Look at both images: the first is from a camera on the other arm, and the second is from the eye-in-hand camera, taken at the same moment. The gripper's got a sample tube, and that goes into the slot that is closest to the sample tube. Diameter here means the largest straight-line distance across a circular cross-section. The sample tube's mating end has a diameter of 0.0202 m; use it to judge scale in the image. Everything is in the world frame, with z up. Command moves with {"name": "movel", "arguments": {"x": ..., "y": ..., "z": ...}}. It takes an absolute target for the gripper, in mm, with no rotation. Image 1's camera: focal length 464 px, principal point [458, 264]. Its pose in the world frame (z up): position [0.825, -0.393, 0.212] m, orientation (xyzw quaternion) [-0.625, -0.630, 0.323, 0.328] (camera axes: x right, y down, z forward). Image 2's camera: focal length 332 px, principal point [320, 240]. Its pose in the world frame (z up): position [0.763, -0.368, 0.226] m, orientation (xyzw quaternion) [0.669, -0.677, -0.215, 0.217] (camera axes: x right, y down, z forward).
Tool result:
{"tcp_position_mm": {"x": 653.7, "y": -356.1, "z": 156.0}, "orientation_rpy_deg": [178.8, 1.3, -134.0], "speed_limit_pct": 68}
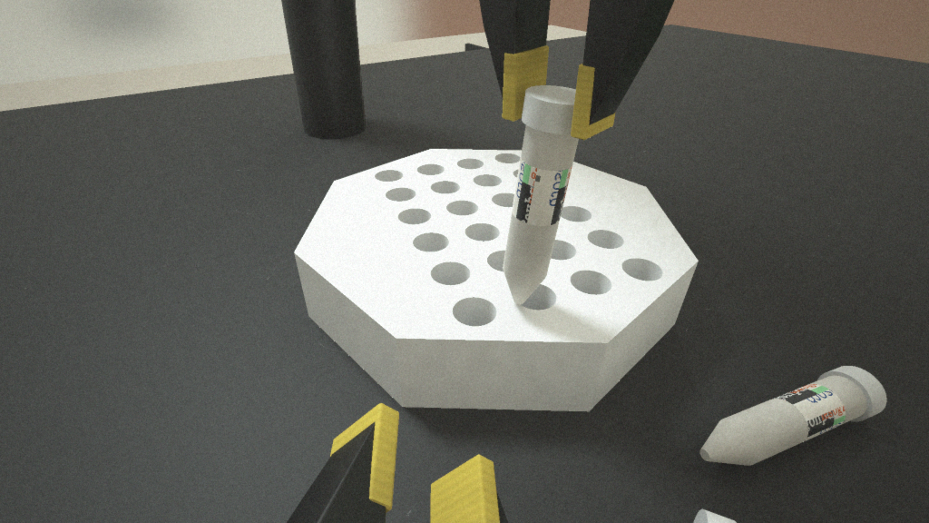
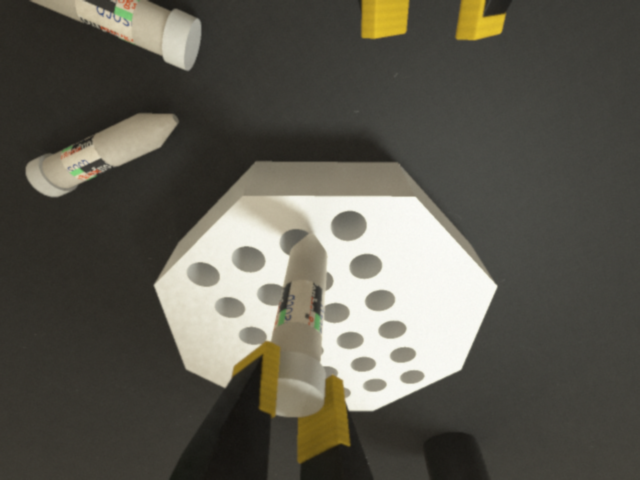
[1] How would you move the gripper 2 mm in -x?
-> {"name": "movel", "arguments": {"x": 651.7, "y": -356.1, "z": 156.0}}

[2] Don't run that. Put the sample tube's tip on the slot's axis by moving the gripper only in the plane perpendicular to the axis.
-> {"name": "movel", "arguments": {"x": 647.9, "y": -347.3, "z": 156.0}}
